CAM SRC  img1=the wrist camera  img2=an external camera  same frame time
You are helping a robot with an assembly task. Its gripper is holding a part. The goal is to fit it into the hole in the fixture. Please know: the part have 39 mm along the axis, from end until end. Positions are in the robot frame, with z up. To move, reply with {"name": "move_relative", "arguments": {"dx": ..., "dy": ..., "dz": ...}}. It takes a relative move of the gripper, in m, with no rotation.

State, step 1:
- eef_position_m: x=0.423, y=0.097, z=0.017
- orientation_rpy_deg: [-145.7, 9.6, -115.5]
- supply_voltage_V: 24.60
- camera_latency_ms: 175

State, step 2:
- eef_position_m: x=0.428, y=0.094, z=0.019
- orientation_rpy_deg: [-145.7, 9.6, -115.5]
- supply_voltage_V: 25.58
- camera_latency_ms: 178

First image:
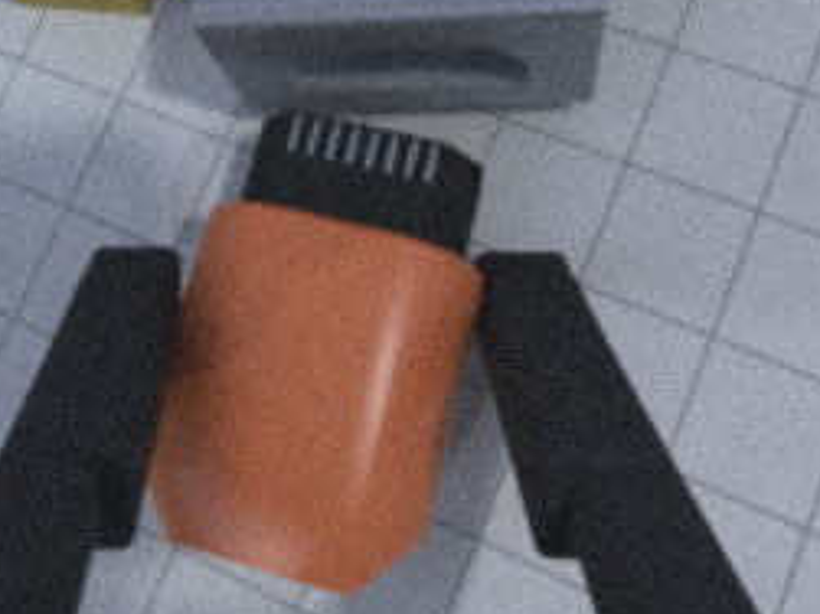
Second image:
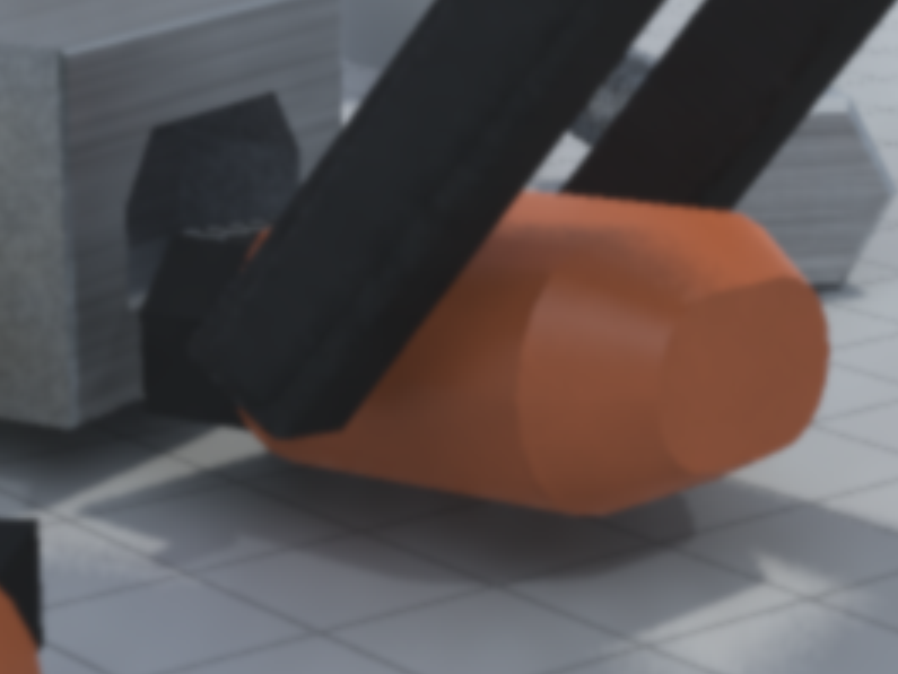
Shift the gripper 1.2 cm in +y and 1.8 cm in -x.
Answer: {"name": "move_relative", "arguments": {"dx": -0.018, "dy": 0.012, "dz": 0.000}}
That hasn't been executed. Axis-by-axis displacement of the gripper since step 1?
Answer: x=0.005, y=-0.003, z=0.002
